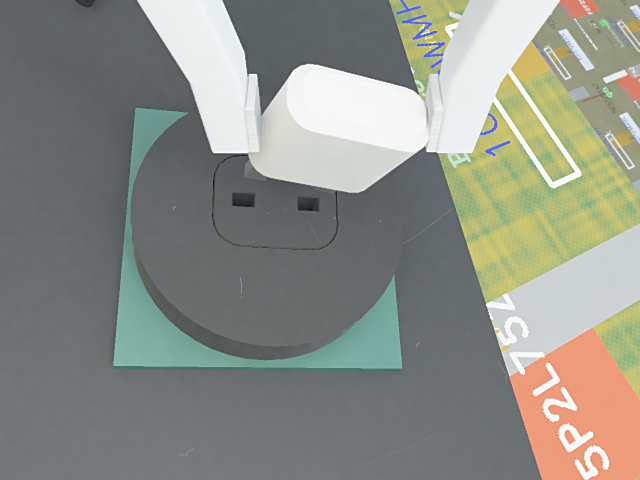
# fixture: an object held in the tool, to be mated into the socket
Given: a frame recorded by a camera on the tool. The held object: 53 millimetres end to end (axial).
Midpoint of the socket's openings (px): (276, 201)
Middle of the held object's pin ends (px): (289, 179)
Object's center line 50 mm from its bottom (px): (361, 109)
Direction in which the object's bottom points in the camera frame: [-0.38, 0.26, 0.89]
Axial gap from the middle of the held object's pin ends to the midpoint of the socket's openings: 24 mm
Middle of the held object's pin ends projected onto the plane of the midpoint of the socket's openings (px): (276, 212)

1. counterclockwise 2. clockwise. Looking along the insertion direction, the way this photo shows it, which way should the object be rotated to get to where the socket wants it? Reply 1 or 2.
1

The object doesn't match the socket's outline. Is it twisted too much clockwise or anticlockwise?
clockwise

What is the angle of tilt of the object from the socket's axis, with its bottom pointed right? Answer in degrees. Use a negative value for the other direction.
-11

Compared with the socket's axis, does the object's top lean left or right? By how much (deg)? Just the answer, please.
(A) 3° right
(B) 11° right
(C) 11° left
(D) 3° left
B

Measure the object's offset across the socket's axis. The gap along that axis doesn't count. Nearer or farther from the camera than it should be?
nearer

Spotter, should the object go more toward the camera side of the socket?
No

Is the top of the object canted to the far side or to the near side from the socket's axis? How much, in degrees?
Near side, 4°

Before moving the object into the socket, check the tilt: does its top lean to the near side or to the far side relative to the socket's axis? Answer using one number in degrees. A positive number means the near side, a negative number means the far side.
4
